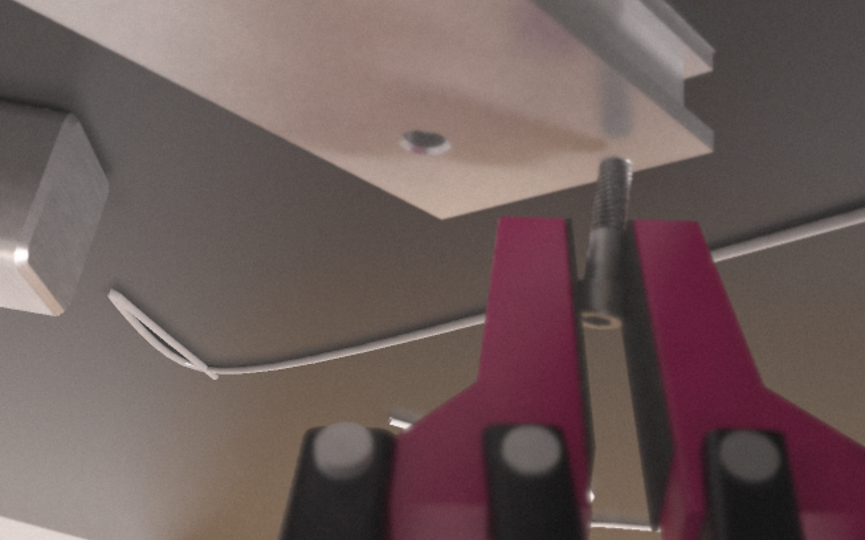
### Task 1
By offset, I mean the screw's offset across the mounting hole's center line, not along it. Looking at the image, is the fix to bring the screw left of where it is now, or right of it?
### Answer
The fix is to bring it left.
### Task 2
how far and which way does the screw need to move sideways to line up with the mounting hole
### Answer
22.9 mm left
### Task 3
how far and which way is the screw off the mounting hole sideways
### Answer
22.9 mm right
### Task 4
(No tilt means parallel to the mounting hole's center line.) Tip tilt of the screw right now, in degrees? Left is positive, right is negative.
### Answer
-5°
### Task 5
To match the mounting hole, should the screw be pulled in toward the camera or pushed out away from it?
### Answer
Pushed out
